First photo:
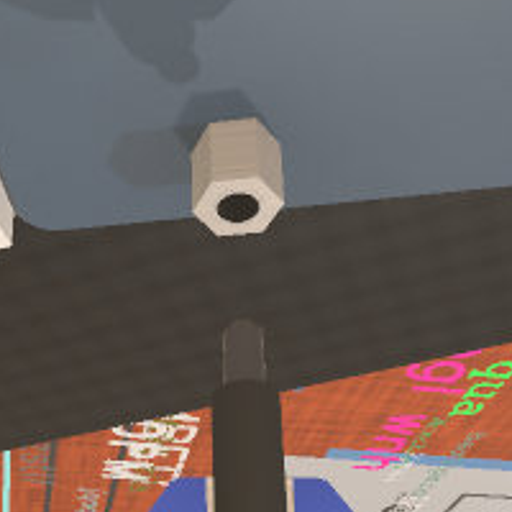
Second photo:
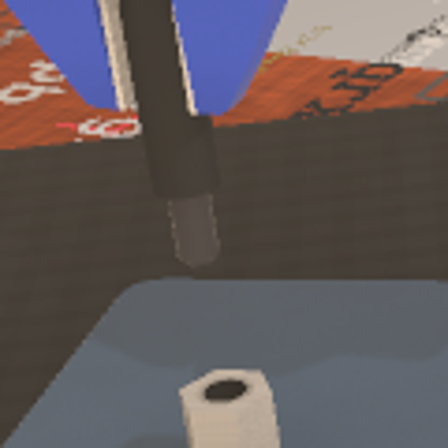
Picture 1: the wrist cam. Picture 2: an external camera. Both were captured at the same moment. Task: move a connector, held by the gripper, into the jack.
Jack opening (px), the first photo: (238, 208)
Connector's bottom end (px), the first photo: (242, 328)
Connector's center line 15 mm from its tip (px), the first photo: (246, 423)
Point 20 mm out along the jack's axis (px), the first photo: (243, 322)
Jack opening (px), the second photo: (225, 390)
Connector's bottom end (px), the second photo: (199, 259)
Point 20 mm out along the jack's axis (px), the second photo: (202, 261)
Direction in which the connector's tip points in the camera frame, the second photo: [0.08, 0.89, 0.45]
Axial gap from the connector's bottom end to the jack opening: 20.5 mm
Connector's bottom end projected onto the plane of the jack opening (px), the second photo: (222, 393)
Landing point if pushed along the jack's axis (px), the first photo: (237, 211)
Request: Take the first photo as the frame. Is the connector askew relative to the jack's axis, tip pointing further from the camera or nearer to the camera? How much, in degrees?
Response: 0.0°
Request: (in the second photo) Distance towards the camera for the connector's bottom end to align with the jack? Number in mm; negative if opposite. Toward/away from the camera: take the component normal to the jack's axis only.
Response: -0.6
